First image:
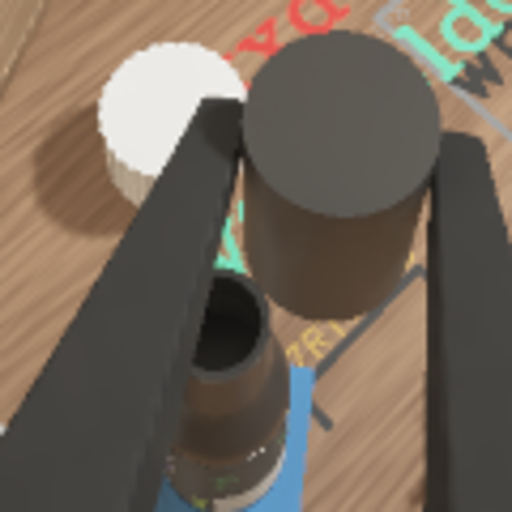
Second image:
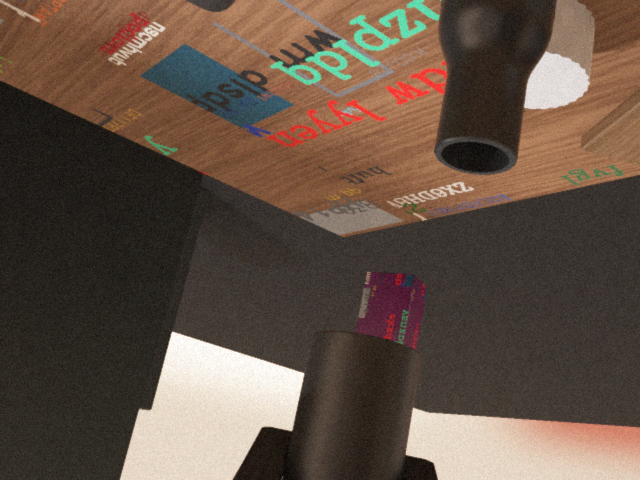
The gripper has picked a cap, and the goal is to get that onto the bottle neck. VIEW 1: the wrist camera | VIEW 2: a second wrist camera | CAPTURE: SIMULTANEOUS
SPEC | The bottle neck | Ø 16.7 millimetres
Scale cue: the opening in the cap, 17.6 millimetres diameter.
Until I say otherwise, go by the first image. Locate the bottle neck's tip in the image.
(216, 322)

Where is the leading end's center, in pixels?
(326, 236)

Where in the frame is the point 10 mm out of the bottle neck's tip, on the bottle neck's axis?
(214, 299)

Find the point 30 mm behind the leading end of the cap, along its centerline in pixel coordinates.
(340, 126)

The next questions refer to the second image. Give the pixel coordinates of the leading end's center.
(366, 345)

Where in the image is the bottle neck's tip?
(474, 157)

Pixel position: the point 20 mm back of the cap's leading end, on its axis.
(346, 455)

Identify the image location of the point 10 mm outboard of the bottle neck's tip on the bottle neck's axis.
(468, 202)

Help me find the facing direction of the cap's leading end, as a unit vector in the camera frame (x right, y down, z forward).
[0.20, -0.93, 0.31]

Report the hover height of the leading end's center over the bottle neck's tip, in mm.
42 mm

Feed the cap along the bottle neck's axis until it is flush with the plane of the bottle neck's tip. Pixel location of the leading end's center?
(403, 142)

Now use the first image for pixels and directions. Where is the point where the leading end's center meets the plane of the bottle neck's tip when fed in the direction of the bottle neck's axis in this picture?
(312, 344)

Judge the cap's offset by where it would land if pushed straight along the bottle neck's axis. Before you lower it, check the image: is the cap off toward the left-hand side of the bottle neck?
No

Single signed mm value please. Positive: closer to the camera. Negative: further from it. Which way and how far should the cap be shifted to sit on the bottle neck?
-3

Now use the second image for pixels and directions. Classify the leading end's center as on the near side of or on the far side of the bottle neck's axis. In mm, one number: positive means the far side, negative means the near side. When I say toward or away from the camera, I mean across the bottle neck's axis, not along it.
-2
